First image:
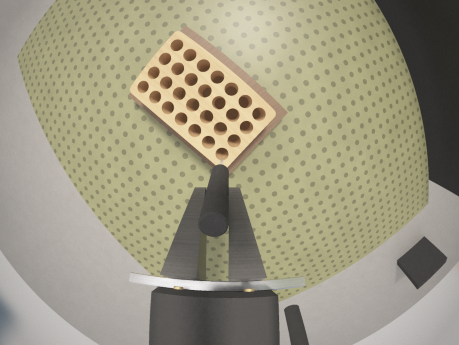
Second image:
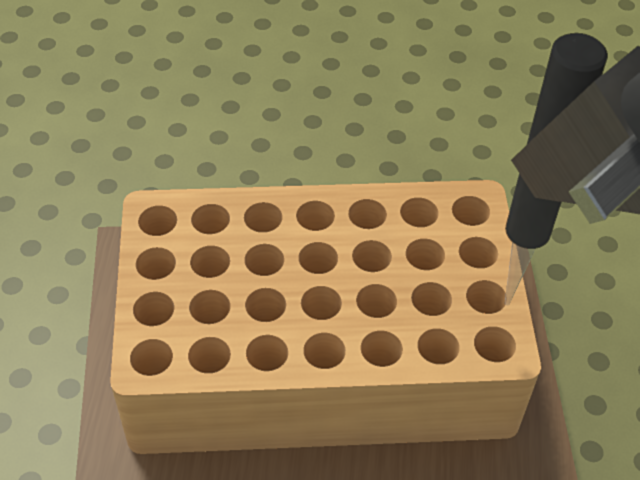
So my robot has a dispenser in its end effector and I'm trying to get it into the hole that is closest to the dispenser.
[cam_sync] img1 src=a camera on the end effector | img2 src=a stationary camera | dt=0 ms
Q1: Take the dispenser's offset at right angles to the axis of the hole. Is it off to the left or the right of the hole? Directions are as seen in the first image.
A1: right
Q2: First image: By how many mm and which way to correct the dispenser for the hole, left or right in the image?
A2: 1.0 mm left
